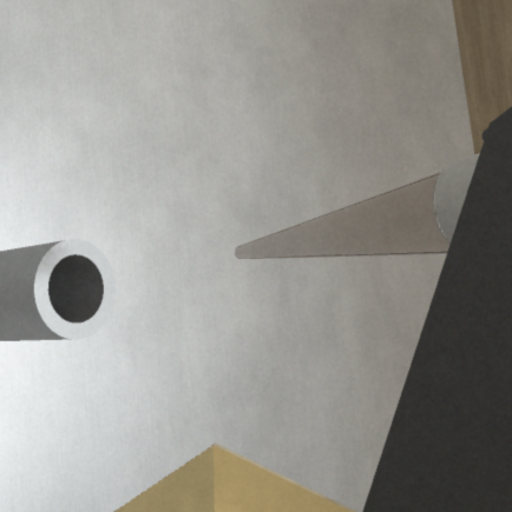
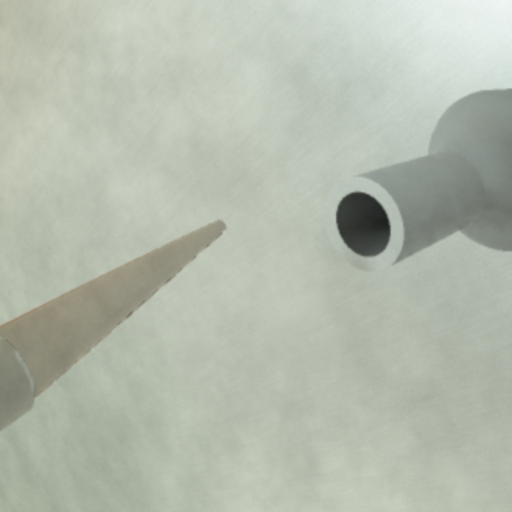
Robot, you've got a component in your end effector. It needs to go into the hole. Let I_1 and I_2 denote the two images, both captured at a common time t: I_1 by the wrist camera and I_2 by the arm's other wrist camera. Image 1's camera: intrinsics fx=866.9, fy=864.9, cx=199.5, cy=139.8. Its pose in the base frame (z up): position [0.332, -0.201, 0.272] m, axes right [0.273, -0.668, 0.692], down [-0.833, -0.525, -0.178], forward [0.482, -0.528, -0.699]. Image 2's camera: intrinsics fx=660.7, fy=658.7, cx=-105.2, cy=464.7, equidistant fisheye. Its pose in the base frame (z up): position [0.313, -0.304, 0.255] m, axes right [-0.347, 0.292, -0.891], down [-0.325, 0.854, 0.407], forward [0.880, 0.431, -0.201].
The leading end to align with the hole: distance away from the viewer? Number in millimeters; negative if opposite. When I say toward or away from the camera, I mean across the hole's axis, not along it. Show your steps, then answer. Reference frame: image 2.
Image 2: leading end at (220, 225), hole at (362, 224)
Image 1: leading end at (239, 252), hole at (76, 288)
Let g be the gap along the axis, d the offset away from image 2's camera, and s the offset downward in image 2
s ≈ -7.5 mm
In image 2 it looks 20.3 mm out along the axis: 0.54 g + 0.84 d + 0.05 s = 20.3
In image 1 it looks -3.0 mm across the axis (down is positive): -0.98 d - 0.18 s = -3.0
Solving: g = 31.4 mm, d = 4.4 mm
Answer: -4.4
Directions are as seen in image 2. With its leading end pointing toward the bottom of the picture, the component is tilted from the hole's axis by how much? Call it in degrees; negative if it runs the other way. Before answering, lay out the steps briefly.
Leading end at (220, 225)
30 mm back along its center line: (82, 317)
If it were straight, that would be at (64, 280)
The difference has a component of 40.9 px toward the bottom of the picture
At about 7.91 px/mm, that's 40.9 / 7.91 = 5.2 mm
Its back end leans asin(5.2 / 30) = 10° that way, so its leading end points toward the top of the picture
Answer: -10
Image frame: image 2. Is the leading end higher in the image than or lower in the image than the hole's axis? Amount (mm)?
higher, 7.5 mm
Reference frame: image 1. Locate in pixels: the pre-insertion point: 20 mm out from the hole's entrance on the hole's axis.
(153, 281)
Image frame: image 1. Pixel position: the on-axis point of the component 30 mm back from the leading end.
(382, 225)
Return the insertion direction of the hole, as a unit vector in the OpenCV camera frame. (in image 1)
[-0.69, 0.18, 0.70]
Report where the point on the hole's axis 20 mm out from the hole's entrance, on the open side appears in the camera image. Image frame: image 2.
(301, 249)
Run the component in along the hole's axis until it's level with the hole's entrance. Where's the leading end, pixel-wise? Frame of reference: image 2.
(328, 191)
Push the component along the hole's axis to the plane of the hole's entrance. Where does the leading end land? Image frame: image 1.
(112, 267)
